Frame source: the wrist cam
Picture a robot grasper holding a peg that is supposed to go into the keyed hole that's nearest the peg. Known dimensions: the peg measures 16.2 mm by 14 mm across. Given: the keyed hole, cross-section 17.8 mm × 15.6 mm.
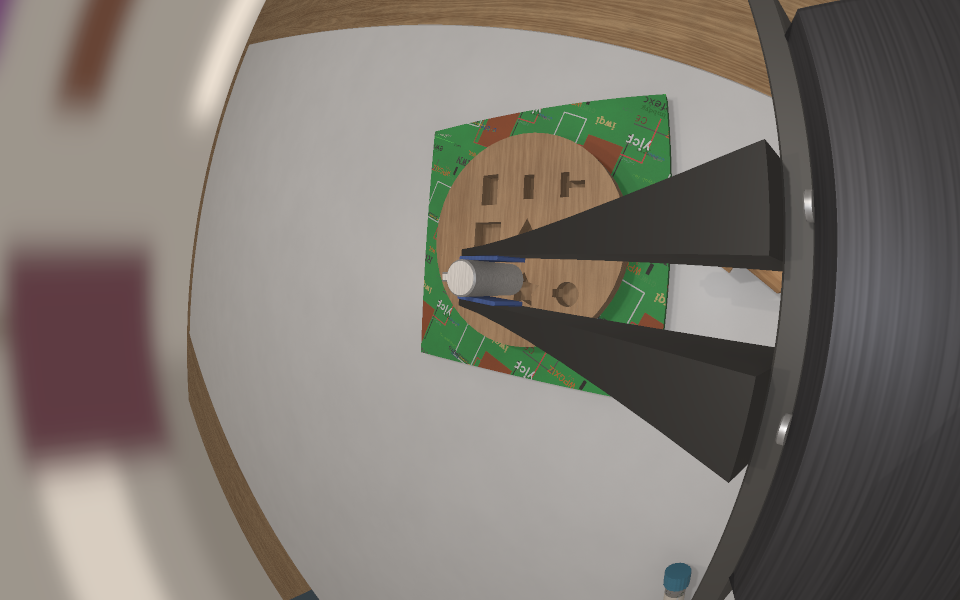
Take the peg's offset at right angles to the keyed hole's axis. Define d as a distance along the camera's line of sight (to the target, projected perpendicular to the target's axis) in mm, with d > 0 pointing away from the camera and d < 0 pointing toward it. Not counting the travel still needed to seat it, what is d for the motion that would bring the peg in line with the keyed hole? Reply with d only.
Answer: 3.7
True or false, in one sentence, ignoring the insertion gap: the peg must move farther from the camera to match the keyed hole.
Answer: True, it must move farther from the camera.
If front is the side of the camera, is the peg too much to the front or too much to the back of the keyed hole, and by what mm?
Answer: Too much to the front, 3.7 mm.
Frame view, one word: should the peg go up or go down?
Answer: down
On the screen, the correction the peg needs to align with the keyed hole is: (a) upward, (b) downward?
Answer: (b) downward
